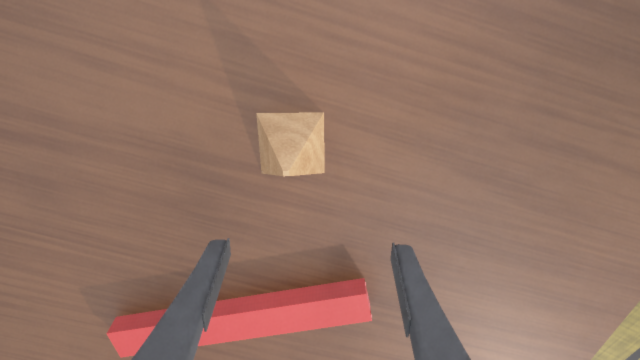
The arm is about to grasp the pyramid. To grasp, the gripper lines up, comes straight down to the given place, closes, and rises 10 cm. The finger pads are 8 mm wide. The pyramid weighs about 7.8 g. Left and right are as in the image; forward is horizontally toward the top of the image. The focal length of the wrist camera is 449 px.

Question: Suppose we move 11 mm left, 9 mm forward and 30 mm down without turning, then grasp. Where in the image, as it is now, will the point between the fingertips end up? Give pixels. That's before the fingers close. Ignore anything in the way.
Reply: (286, 188)

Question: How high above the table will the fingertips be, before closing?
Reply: 42 mm

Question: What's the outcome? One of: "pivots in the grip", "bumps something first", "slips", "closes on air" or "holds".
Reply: closes on air
